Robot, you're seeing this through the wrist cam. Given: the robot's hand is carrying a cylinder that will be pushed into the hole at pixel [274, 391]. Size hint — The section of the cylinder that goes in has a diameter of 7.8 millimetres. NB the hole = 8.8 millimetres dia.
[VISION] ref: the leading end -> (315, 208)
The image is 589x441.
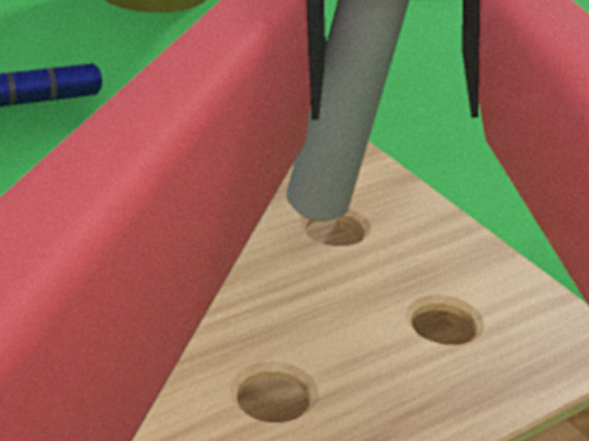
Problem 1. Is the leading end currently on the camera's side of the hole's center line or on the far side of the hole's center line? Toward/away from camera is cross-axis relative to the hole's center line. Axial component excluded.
far side
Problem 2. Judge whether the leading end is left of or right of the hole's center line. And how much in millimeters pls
right, 2.5 mm
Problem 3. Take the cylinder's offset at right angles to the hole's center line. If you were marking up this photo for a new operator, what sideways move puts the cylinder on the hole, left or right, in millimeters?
Left, 2.5 mm
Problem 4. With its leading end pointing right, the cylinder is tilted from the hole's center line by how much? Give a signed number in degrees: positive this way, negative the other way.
-7.9
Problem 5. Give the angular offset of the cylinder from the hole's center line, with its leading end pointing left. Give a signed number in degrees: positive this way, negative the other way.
+7.9
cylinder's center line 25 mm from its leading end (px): (366, 25)
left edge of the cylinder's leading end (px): (293, 204)
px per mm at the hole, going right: 8.5
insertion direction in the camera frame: [-0.12, 0.92, 0.39]
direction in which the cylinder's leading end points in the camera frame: [-0.25, 0.89, 0.38]
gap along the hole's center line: 18.5 mm
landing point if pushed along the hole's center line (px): (301, 333)
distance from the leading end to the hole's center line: 11.2 mm
